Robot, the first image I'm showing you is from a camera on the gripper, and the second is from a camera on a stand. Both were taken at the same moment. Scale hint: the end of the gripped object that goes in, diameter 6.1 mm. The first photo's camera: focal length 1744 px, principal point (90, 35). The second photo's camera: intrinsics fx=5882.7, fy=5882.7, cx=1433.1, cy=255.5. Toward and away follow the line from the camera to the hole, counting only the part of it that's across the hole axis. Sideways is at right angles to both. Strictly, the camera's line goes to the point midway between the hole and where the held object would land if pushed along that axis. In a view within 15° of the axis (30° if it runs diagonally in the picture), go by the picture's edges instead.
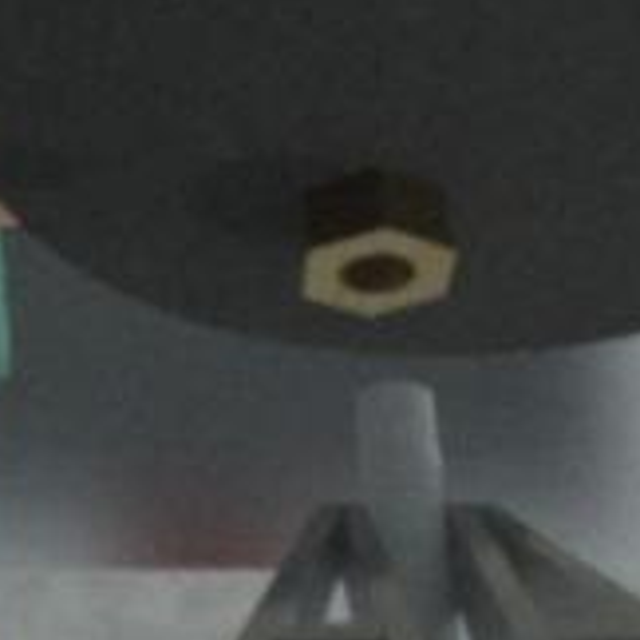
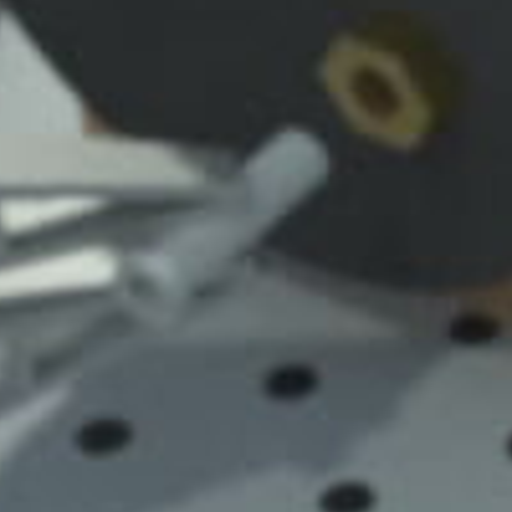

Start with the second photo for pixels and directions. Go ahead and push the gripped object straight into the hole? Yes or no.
Yes. It's lined up and straight, so push it straight in.
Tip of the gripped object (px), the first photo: (393, 399)
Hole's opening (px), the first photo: (377, 273)
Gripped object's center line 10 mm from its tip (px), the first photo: (406, 517)
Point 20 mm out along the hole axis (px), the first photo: (401, 497)
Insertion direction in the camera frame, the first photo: [0.01, -0.78, 0.62]
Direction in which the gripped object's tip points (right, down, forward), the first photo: [0.01, -0.78, 0.63]
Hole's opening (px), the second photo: (374, 93)
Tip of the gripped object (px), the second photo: (303, 155)
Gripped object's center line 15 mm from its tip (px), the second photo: (209, 238)
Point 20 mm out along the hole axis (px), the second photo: (252, 202)
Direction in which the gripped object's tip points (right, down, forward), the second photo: [0.50, -0.56, 0.66]
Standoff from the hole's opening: 11.7 mm
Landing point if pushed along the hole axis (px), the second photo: (374, 92)
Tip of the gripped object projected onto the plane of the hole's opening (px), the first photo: (379, 273)
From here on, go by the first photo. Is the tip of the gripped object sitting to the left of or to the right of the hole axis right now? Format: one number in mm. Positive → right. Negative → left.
0.2
